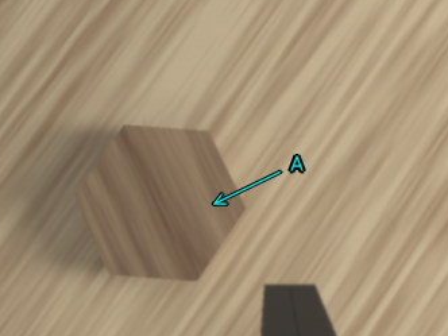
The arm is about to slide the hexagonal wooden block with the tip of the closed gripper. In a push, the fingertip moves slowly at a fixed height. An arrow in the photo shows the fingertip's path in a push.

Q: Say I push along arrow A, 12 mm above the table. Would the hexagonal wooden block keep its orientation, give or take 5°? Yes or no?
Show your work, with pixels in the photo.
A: The push goes from (280, 171) to (214, 203).
In the photo, it goes mostly left.
The center of mass is at (162, 202).
The push's line passes below the center of mass.
Pushing left, below the center of mass, turns it clockwise.
Answer: No
